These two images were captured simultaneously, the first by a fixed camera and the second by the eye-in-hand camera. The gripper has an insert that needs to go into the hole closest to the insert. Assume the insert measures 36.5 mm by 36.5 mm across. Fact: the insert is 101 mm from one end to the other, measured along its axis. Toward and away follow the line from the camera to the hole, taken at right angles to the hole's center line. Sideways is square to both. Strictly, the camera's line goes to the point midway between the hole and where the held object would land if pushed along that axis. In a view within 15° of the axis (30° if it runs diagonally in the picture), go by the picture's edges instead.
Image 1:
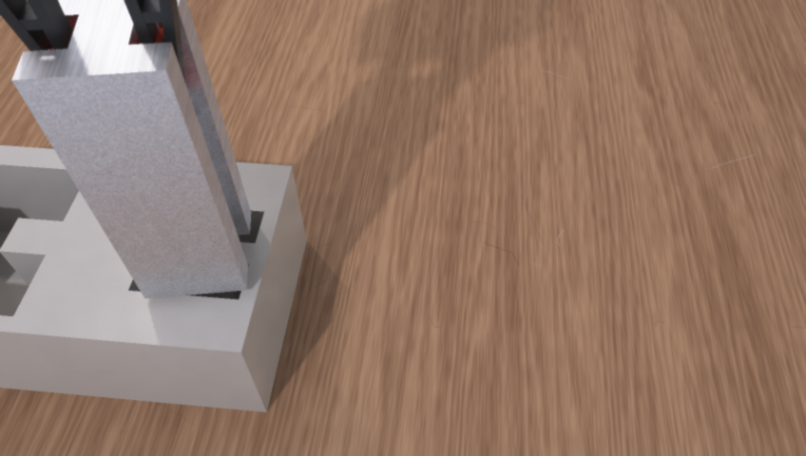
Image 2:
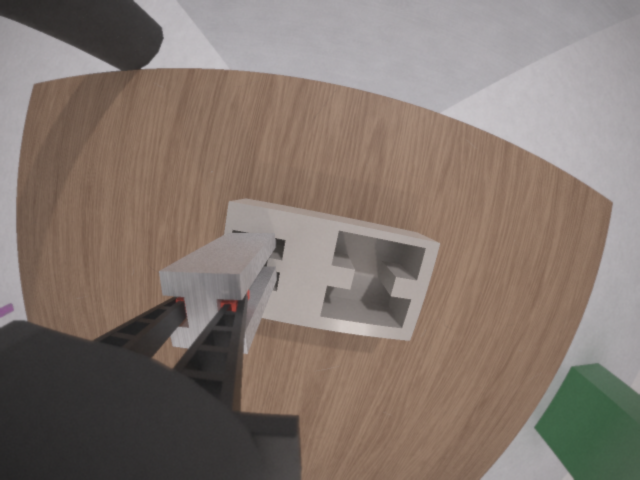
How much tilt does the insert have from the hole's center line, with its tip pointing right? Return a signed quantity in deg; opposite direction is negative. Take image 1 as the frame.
0
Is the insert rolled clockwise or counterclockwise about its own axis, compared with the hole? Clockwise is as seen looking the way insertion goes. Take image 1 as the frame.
Counterclockwise
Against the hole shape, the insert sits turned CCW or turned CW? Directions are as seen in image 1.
CCW
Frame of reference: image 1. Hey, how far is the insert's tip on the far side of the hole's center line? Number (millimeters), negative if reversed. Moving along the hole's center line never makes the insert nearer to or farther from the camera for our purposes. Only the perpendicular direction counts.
-4.1
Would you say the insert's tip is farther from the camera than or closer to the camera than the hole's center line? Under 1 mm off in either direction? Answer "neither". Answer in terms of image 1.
Closer
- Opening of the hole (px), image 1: (199, 249)
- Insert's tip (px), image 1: (200, 253)
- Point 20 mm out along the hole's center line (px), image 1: (185, 217)
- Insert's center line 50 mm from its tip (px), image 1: (161, 163)
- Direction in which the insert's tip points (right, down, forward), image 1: [0.00, 0.61, 0.79]
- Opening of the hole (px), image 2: (254, 261)
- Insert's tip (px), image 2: (251, 257)
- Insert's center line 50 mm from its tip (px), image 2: (233, 277)
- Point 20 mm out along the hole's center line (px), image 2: (248, 268)
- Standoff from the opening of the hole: 2.4 mm
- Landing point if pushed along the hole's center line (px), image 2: (252, 256)
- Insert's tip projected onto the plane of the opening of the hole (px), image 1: (202, 257)
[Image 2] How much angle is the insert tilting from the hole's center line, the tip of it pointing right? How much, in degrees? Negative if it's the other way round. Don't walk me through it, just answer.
0
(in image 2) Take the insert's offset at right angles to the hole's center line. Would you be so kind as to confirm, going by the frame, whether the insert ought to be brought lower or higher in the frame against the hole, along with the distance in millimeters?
Lower, 3.8 mm
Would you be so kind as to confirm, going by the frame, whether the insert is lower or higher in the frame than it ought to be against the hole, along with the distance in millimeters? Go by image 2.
Higher, 3.8 mm
